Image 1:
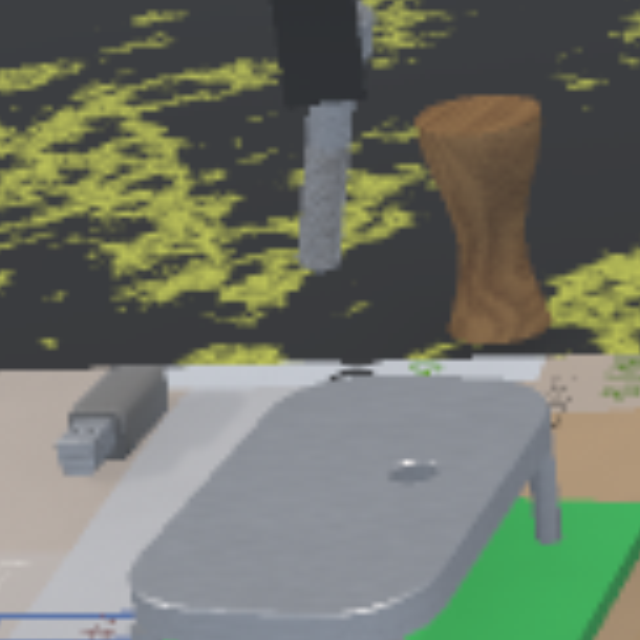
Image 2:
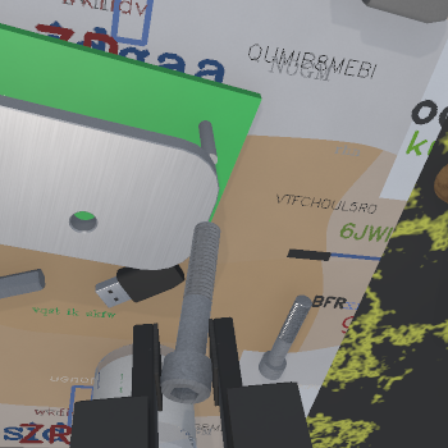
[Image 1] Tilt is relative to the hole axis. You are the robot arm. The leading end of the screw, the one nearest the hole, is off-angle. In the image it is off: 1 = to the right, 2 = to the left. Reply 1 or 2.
2
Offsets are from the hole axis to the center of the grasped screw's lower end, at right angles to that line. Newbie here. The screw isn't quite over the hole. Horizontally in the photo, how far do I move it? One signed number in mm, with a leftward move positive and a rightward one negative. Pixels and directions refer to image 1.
-12.2 mm
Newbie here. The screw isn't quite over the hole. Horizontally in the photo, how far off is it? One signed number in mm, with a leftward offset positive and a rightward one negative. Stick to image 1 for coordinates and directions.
+12.2 mm
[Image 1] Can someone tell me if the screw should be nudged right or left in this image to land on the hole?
It should be nudged right.
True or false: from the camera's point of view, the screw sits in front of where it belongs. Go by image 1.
False
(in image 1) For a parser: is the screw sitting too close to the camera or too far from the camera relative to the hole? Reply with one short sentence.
It is too far from the camera.
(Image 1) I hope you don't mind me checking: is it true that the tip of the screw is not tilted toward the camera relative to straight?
Yes
